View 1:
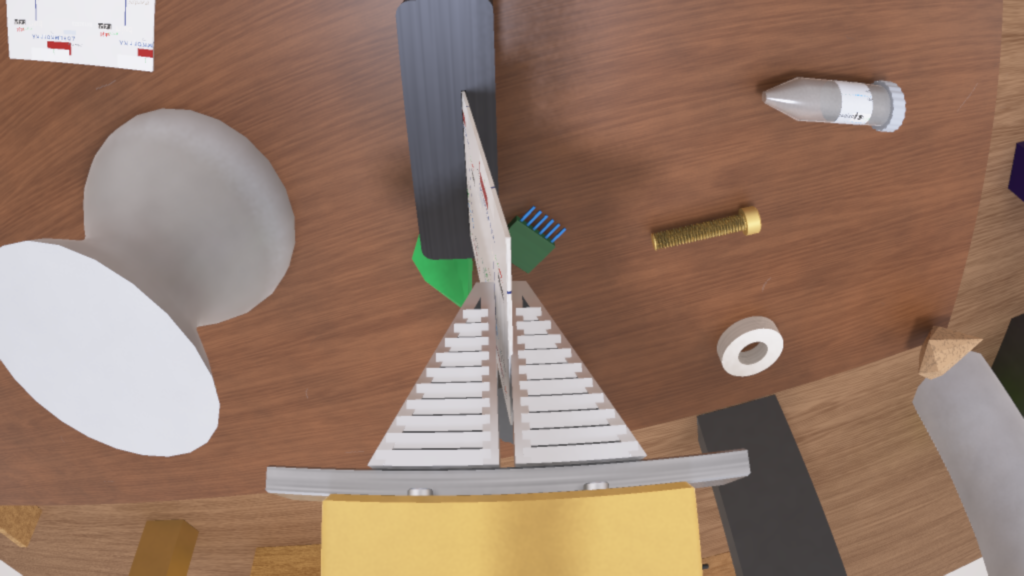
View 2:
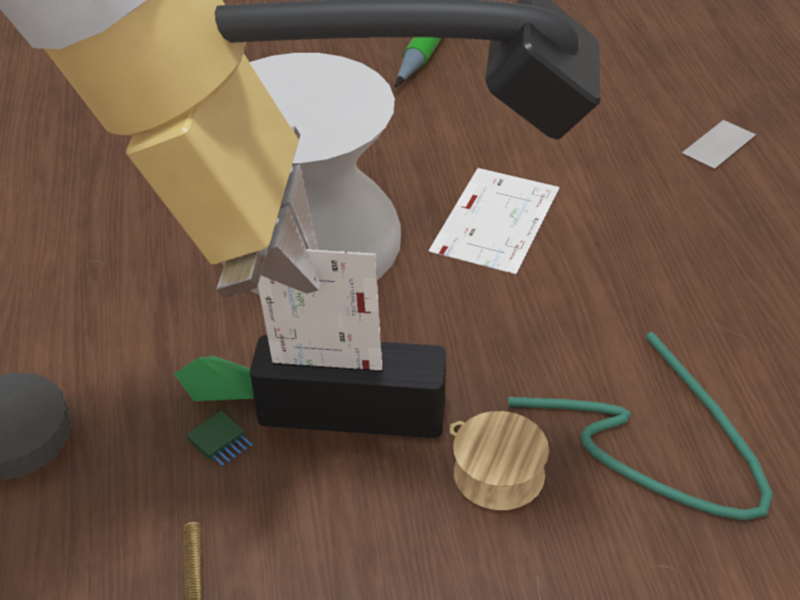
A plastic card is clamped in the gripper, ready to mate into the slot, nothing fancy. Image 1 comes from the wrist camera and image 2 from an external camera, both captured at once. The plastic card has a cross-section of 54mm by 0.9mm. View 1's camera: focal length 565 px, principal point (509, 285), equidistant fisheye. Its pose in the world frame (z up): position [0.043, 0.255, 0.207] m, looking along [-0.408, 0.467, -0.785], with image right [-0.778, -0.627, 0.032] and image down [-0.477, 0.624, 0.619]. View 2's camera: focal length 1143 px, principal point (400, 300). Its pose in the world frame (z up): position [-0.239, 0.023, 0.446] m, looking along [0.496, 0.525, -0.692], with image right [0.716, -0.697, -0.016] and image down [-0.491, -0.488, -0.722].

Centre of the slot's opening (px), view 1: (467, 167)
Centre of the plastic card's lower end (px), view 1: (467, 168)
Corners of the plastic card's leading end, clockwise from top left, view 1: (461, 95), (464, 95), (472, 232), (470, 232)
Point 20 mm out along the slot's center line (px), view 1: (465, 196)
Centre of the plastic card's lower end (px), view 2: (327, 365)
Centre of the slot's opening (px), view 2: (327, 366)
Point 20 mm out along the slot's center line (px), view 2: (324, 337)
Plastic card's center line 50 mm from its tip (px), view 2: (319, 302)
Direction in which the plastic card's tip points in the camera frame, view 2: [0.02, 0.62, 0.78]
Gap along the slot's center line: 0.4 mm
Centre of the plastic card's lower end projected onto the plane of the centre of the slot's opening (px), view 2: (327, 366)
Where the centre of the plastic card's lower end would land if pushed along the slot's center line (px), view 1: (467, 167)
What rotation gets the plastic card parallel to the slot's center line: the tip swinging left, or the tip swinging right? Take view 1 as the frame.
Right
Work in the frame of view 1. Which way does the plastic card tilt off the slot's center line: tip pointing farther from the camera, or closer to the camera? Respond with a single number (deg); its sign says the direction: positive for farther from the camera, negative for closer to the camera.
1
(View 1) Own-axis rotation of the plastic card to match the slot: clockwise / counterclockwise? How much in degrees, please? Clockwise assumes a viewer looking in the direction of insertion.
0 degrees
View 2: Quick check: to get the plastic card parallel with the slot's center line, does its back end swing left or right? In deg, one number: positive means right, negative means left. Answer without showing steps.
1
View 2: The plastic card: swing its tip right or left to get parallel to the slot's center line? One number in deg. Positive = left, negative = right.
1
